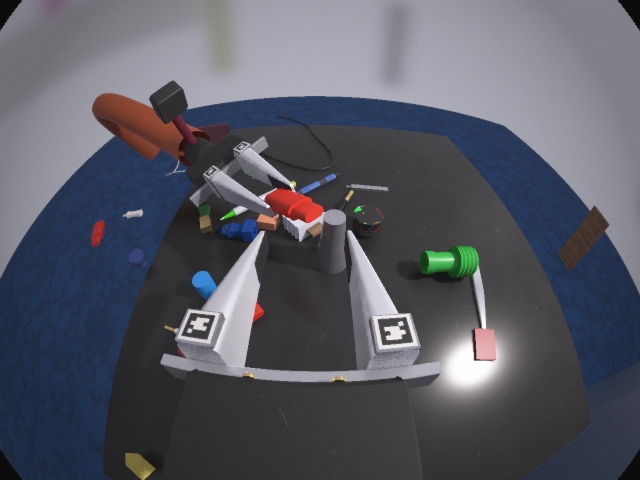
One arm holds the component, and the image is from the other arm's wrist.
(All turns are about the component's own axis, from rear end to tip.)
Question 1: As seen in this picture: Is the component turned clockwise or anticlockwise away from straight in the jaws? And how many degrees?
Clockwise, 15°
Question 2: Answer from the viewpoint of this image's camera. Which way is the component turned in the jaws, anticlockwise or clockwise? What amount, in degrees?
Clockwise, 15°
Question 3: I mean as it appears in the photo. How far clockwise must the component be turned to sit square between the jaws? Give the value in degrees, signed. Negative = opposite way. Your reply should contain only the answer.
-15
